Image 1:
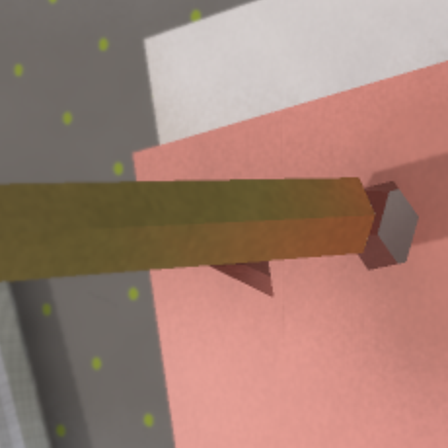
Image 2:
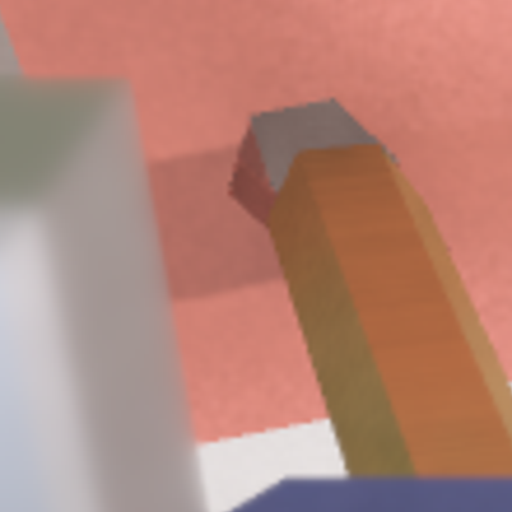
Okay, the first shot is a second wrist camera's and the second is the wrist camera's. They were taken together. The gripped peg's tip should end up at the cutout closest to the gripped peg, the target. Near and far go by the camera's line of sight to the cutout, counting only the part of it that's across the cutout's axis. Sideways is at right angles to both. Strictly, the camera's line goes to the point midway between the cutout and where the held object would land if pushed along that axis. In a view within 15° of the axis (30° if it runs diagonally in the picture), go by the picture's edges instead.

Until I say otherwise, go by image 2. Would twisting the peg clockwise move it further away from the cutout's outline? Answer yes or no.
Yes
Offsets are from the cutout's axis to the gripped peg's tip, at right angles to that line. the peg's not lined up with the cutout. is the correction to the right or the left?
to the left
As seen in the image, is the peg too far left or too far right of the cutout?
Too far right
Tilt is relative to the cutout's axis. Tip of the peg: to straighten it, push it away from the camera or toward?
Toward
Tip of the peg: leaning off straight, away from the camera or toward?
Away
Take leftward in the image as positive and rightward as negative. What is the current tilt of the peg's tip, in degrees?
11°
